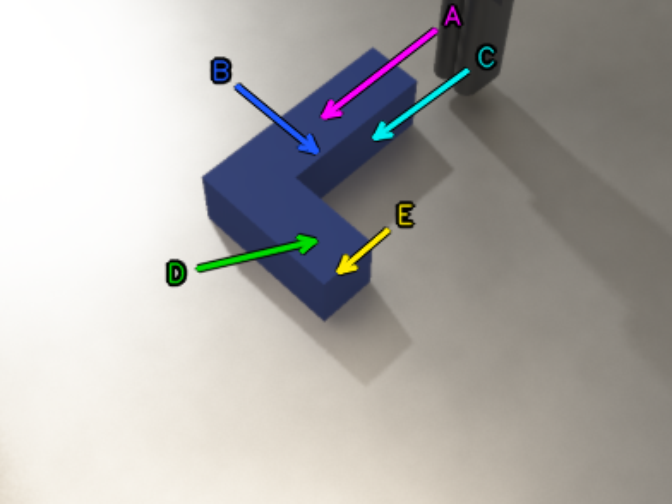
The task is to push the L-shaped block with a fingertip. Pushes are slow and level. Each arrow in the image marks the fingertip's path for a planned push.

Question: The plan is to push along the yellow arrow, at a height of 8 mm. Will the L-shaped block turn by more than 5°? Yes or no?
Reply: Yes
